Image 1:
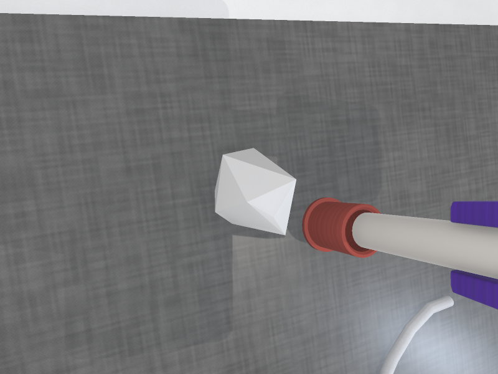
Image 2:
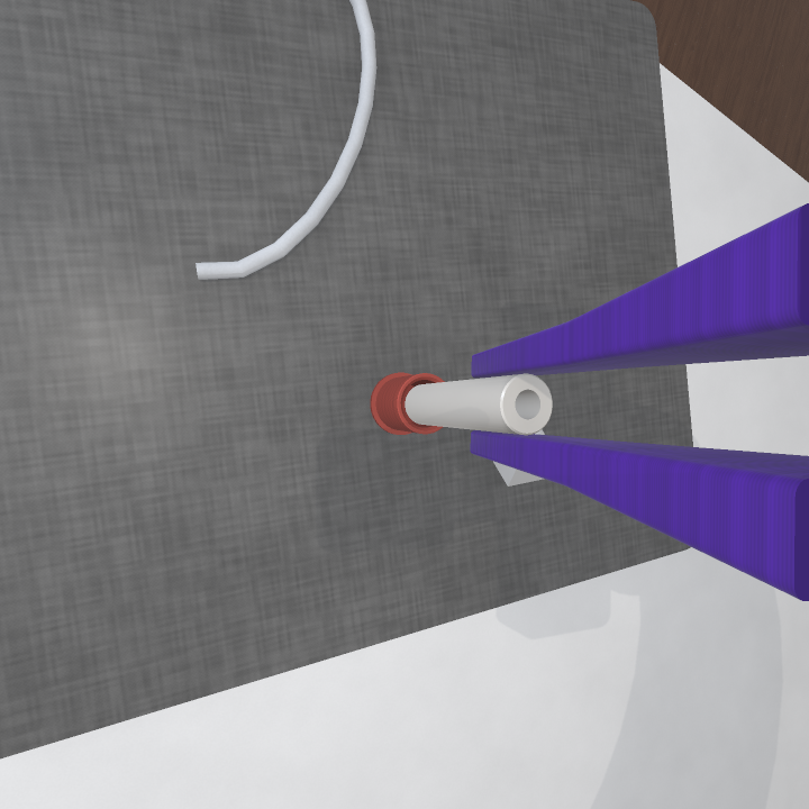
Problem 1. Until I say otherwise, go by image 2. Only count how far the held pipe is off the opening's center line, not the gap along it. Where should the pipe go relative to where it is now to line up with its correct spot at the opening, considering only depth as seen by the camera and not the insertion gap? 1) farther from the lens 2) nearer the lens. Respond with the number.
1
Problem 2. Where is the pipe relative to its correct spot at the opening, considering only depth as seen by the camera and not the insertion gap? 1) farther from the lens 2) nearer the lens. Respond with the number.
2
